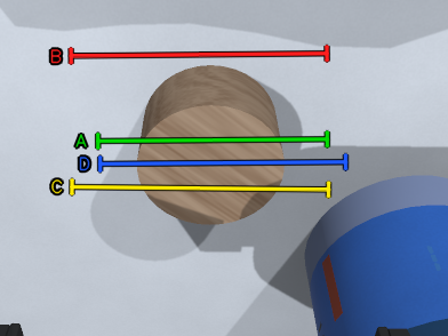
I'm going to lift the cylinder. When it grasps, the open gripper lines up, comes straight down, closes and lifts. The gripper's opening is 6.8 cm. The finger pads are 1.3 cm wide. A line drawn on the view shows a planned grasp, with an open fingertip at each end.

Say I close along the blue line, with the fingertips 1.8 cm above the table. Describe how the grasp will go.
It's held firmly, and lifts cleanly.
